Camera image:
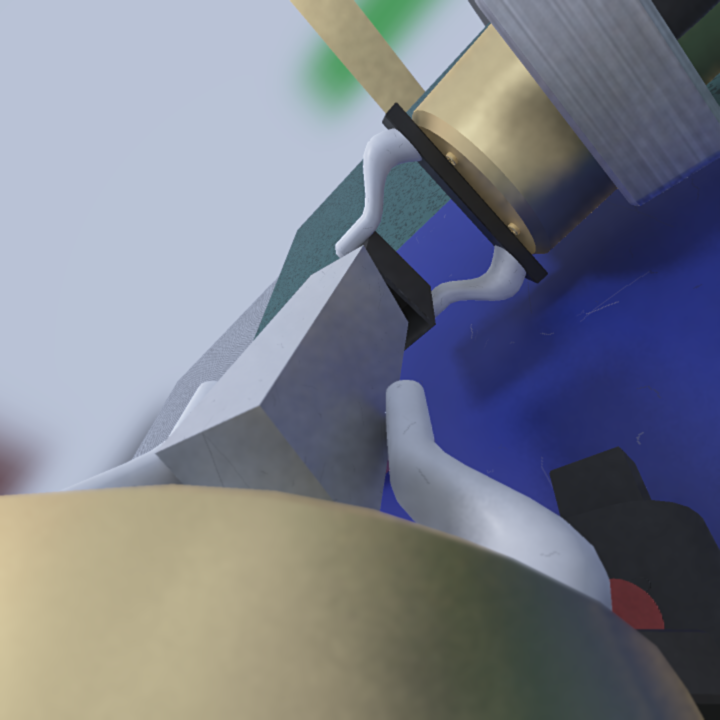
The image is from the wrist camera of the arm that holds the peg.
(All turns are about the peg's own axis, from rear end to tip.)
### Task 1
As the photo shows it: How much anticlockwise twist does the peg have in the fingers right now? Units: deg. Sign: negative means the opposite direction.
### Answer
30

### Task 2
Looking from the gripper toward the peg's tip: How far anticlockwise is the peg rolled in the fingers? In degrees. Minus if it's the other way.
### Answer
30

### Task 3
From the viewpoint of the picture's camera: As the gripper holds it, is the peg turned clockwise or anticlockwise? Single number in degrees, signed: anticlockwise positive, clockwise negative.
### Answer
30

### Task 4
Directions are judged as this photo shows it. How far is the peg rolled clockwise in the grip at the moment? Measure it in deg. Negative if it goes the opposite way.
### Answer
-30

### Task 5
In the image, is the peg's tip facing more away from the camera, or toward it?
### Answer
Away
